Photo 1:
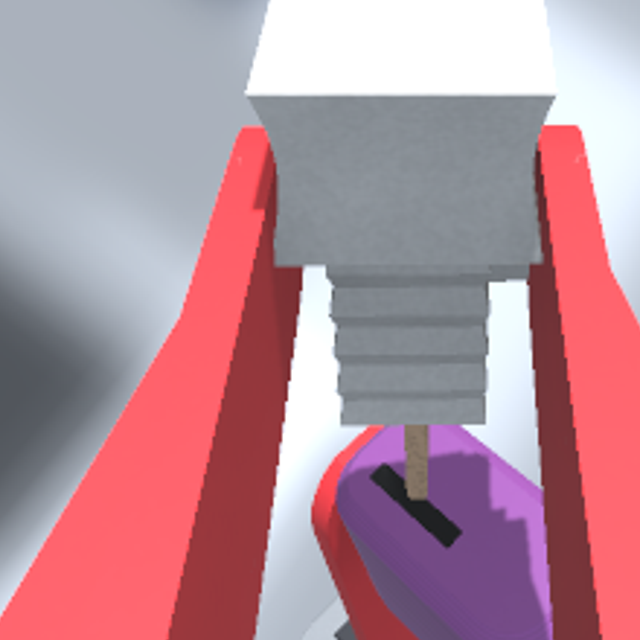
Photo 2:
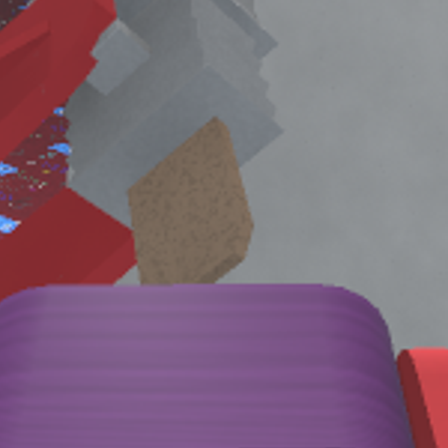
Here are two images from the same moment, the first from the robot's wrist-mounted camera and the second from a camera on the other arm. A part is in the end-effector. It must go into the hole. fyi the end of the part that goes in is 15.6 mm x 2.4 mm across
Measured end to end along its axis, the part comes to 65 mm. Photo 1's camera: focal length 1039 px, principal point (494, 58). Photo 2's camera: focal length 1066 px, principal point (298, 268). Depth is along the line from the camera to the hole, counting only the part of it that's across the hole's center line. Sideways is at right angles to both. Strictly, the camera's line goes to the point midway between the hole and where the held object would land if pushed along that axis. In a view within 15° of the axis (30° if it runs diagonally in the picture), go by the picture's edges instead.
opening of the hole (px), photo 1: (414, 503)
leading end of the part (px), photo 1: (419, 455)
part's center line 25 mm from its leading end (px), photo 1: (415, 316)
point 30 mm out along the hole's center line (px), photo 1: (354, 359)
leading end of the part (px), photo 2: (201, 285)
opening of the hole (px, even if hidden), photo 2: (245, 372)
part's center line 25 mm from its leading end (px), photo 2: (175, 150)
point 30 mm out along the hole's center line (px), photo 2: (239, 217)
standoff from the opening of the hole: 14 mm
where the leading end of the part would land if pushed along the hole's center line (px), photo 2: (200, 364)
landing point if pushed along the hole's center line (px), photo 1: (443, 517)

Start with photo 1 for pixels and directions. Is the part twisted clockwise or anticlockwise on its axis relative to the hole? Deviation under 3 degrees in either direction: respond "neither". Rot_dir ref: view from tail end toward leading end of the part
clockwise

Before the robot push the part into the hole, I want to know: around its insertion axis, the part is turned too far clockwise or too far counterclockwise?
Too far clockwise

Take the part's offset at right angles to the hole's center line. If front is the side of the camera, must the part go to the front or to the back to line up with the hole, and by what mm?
To the back, 4 mm.

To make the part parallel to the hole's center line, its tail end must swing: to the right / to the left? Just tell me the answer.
left

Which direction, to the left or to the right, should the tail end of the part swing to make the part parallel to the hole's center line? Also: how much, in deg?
11.5 degrees left

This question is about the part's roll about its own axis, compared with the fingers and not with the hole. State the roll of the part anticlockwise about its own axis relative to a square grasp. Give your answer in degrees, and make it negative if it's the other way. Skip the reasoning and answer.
0.0
